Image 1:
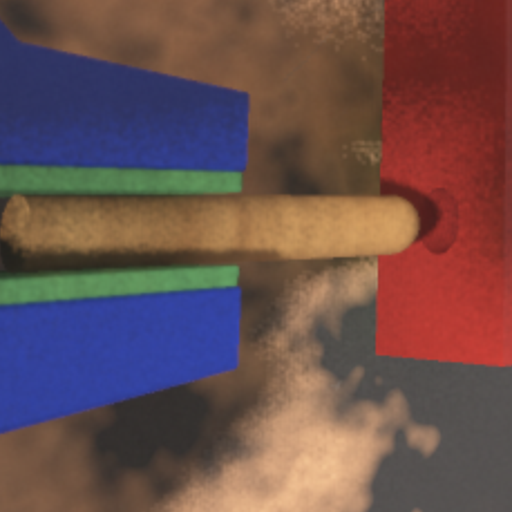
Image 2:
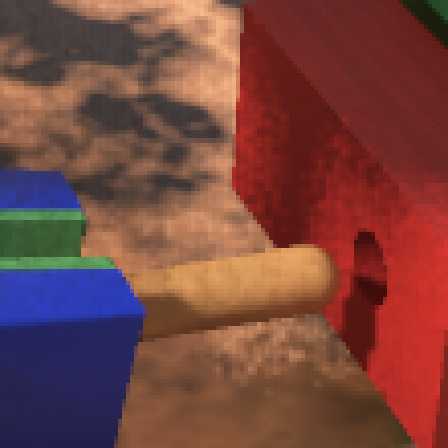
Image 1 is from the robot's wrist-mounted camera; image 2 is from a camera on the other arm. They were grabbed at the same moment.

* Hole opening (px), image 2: (370,268)
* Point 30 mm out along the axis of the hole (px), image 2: (55,318)
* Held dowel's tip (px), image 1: (413,224)
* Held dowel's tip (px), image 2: (337,274)
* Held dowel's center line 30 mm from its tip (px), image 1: (108,231)
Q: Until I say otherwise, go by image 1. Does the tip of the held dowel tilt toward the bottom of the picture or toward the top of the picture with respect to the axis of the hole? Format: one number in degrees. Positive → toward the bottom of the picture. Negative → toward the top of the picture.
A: 0
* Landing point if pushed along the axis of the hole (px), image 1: (439,223)
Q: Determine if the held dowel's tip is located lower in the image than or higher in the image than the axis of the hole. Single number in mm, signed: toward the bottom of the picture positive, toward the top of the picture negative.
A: 0
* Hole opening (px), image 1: (438,220)
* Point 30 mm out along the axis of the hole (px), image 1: (150,227)
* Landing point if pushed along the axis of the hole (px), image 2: (372,269)
